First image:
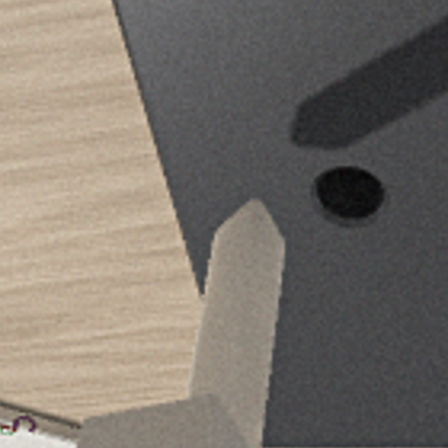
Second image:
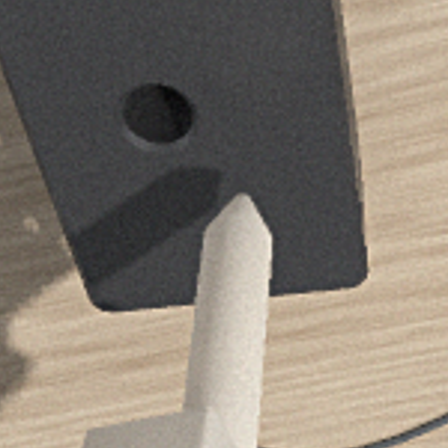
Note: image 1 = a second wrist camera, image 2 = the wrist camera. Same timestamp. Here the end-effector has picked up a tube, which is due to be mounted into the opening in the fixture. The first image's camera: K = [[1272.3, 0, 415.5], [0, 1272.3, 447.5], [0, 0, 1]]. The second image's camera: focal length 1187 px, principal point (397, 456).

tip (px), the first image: (255, 206)
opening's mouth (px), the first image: (349, 197)
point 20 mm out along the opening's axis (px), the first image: (335, 300)
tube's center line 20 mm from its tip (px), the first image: (239, 309)
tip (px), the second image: (242, 200)
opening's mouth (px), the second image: (157, 118)
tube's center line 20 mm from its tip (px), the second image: (231, 306)
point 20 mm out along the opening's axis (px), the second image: (146, 209)
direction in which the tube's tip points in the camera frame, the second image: [-0.01, -0.80, 0.59]
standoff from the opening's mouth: 10 mm
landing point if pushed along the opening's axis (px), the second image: (244, 156)
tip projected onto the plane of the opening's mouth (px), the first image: (265, 156)
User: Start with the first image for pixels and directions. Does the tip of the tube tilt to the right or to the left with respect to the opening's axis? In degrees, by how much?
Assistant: left, 2°
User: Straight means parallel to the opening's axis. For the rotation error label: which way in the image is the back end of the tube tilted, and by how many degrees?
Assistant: Right, 2°
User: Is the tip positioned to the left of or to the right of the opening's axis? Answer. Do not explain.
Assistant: left
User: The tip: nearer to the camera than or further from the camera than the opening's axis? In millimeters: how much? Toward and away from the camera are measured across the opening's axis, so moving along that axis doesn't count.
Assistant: nearer, 4 mm
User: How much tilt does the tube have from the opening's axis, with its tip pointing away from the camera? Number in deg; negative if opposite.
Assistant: 4
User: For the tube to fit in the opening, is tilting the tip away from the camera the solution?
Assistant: No
